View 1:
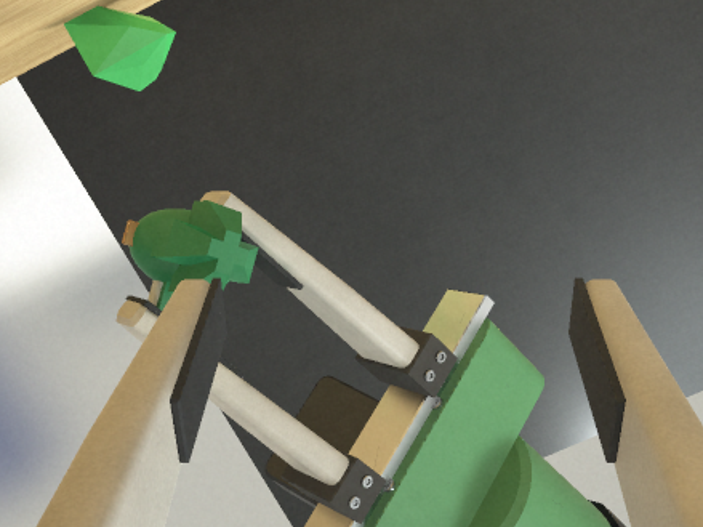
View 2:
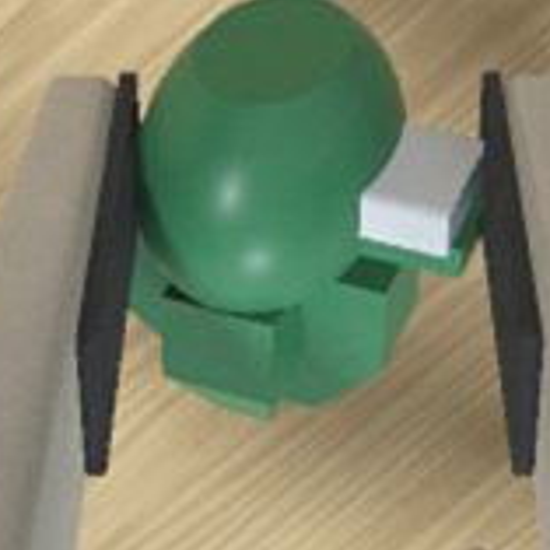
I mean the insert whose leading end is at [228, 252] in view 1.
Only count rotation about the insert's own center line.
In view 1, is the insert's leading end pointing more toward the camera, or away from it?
Toward

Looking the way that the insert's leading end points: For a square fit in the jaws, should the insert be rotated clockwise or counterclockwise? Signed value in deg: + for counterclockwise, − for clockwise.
20.6

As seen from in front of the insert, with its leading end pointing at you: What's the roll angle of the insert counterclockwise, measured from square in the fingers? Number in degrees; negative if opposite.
20.6
